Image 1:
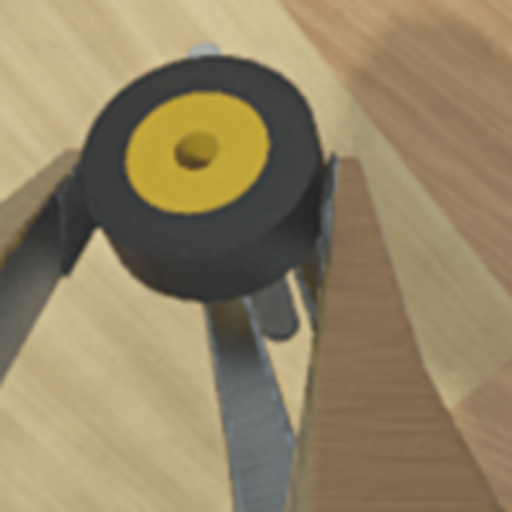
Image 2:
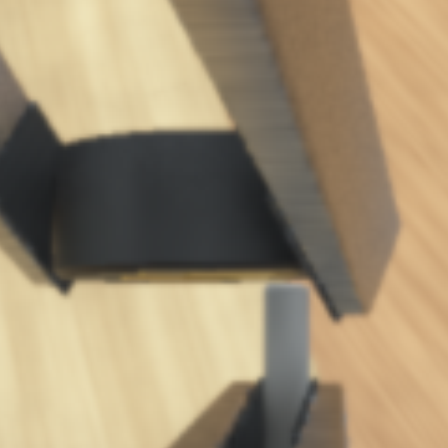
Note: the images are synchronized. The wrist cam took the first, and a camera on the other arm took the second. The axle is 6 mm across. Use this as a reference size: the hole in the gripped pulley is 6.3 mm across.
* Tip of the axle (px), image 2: (286, 284)
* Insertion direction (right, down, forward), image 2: [-0.01, 1.00, -0.06]
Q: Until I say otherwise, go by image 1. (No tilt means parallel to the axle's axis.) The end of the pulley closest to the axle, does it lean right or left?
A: It leans right.
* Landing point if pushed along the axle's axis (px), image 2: (208, 289)
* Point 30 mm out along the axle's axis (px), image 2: (291, 51)
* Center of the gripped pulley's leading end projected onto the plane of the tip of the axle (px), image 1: (219, 207)
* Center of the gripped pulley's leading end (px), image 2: (208, 277)
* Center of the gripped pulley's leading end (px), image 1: (217, 202)
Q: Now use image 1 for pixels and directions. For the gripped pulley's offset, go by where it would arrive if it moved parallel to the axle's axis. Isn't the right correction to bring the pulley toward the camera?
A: No
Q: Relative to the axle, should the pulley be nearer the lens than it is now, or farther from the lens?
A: Farther
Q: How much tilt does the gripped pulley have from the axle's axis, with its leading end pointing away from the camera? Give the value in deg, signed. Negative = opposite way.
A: -3
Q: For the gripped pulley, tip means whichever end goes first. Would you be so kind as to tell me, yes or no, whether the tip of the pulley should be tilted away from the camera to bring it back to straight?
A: Yes
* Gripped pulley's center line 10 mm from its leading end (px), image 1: (202, 164)
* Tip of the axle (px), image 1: (203, 55)
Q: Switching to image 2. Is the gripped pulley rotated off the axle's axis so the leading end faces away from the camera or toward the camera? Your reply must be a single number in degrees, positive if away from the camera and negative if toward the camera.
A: -4
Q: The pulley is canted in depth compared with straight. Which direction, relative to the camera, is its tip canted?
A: Toward the camera
